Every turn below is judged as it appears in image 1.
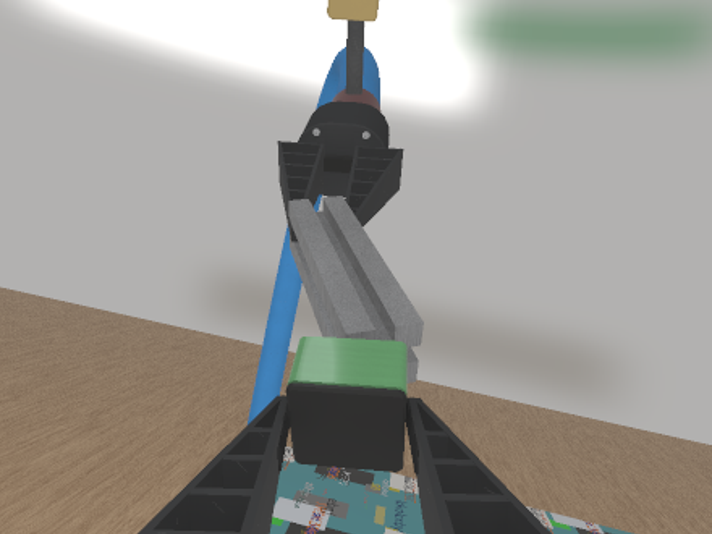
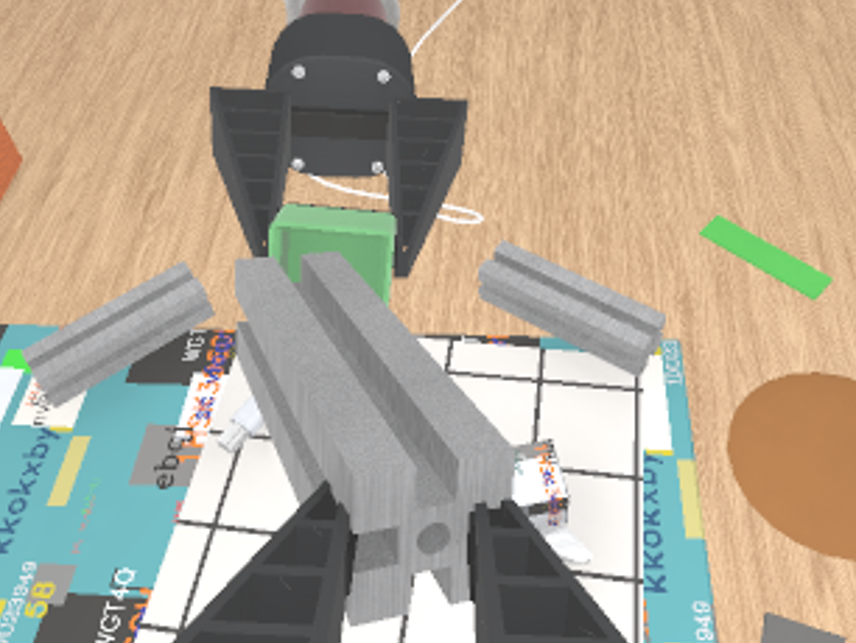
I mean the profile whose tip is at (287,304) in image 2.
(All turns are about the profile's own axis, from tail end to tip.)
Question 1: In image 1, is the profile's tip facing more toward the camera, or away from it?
toward
